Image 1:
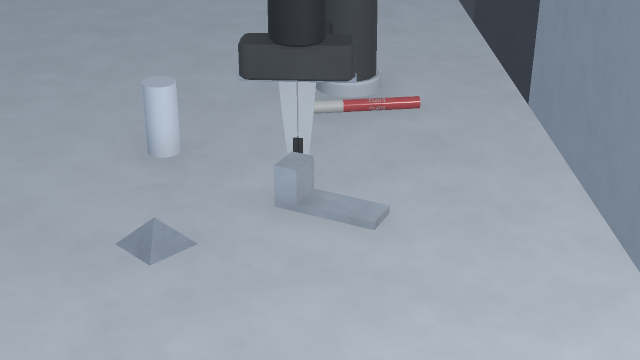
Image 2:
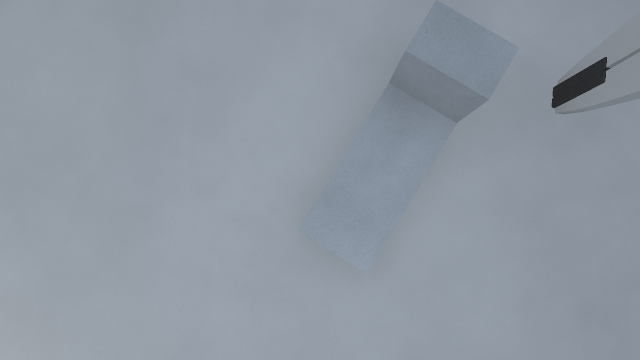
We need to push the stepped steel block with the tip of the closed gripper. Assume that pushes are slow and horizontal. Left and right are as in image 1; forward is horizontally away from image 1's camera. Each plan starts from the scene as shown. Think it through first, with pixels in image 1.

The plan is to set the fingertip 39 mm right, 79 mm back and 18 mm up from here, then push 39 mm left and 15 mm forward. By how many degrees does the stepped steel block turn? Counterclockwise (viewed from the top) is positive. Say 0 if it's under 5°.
Center of mass: (313, 191)
Path: (336, 184) to (297, 178)
The line of the push goes through the center of mass.
That leaves almost no lever to turn it.
Answer: 0

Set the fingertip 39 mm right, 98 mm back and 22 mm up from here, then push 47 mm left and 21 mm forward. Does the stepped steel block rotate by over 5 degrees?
Center of mass: (313, 191)
Path: (335, 190) to (288, 180)
Looking along the push, its line passes 17 mm left of the center of mass.
Pushing on the left turns it clockwise.
Answer: Yes

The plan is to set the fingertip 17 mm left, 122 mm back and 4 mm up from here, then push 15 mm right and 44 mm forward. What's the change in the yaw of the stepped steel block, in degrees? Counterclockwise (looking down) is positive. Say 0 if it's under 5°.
Center of mass: (313, 191)
Path: (278, 217) to (295, 196)
Looking along the push, its line passes 15 mm left of the center of mass.
Pushing on the left turns it clockwise.
Answer: -8

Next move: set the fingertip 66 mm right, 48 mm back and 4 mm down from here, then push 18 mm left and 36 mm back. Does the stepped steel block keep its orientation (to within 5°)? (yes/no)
Center of mass: (313, 191)
Path: (360, 190) to (344, 207)
Looking along the push, its line passes 35 mm left of the center of mass.
Pushing on the left turns it clockwise.
Answer: no
